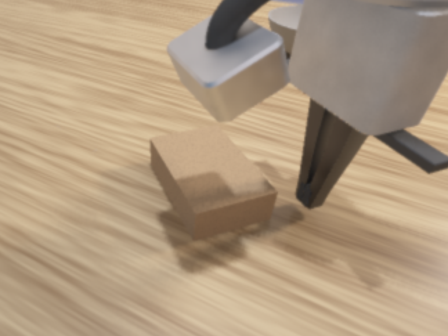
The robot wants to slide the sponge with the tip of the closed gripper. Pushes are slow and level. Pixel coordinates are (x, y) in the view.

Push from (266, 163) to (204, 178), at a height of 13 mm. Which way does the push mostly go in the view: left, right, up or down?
left

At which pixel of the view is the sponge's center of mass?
(206, 176)

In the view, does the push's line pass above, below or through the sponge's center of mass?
Through it

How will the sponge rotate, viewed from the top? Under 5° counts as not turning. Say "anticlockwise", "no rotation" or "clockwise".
no rotation
